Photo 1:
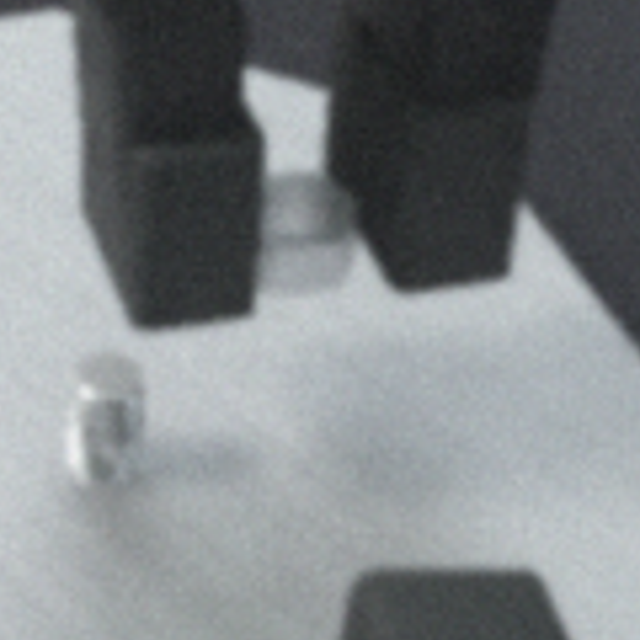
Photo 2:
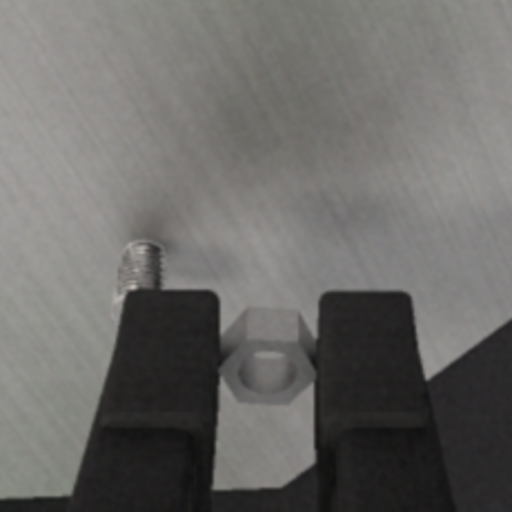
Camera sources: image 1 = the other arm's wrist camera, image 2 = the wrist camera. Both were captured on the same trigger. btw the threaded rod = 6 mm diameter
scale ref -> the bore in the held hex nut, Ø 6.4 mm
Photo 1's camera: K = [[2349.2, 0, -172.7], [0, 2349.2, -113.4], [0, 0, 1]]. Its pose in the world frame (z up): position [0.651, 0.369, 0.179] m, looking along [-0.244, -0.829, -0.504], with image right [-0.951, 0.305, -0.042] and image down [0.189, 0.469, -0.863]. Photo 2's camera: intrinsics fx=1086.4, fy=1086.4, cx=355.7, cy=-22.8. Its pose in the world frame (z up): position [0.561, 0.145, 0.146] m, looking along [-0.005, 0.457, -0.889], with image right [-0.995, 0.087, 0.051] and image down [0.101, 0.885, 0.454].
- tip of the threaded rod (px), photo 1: [108, 373]
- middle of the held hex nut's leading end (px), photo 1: [290, 258]
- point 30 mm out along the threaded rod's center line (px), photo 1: [115, 68]
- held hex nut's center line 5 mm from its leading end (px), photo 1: [293, 209]
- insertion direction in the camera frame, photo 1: [0.04, 0.86, 0.50]
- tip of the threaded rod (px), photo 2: [135, 313]
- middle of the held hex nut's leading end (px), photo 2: [268, 338]
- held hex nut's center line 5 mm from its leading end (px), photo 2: [267, 372]
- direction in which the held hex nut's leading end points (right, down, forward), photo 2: [-0.05, -0.45, 0.89]
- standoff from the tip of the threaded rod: 6.7 mm
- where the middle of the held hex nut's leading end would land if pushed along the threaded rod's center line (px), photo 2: [270, 295]
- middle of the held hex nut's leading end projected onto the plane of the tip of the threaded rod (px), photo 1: [285, 322]

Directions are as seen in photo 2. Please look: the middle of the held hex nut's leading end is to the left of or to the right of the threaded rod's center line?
right

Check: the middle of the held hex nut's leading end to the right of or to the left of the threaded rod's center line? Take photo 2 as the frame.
right

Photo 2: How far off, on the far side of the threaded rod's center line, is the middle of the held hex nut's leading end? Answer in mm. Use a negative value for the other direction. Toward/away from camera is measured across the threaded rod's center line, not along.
-4.2

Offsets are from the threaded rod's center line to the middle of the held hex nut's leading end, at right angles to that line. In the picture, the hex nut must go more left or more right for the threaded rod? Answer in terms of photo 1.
More left

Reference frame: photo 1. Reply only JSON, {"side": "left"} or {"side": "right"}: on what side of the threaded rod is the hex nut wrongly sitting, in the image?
{"side": "right"}

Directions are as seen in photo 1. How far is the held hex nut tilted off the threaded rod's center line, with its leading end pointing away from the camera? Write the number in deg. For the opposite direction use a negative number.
0.0
